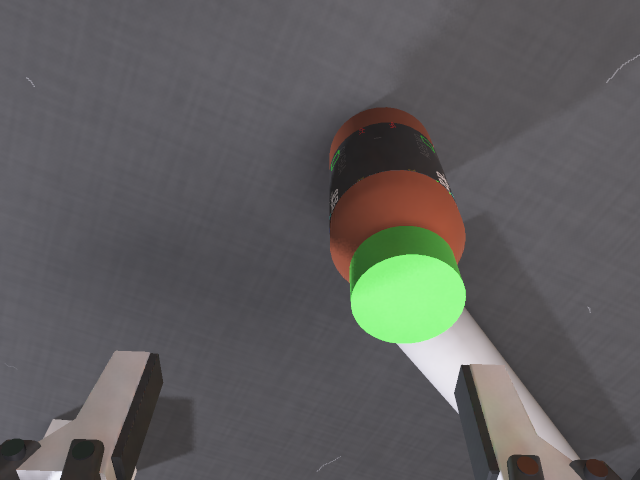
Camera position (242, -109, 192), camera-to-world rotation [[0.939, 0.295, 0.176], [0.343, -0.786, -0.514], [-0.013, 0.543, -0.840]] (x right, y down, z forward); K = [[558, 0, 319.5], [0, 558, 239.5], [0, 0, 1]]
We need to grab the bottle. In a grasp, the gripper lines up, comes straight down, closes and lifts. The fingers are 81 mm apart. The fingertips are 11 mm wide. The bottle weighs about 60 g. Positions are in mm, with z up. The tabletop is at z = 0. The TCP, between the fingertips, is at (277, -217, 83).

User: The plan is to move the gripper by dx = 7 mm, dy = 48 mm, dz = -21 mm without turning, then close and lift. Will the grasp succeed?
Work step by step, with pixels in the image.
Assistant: Open fingertips: (244, 193) and (550, 205)
Their height above the table: 62 mm
Way in: clear.
The fingers overlap it by 23 mm from their tips.
They meet a corner or a slope.
That's too steep for friction to hold.
Answer: No

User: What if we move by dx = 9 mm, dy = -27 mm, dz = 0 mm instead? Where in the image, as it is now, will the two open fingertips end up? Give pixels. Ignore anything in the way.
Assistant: (172, 434) and (440, 444)

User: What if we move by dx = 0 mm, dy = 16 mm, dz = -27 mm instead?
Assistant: (194, 264) and (464, 275)

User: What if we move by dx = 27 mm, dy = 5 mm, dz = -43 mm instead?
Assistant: (273, 284) and (509, 293)
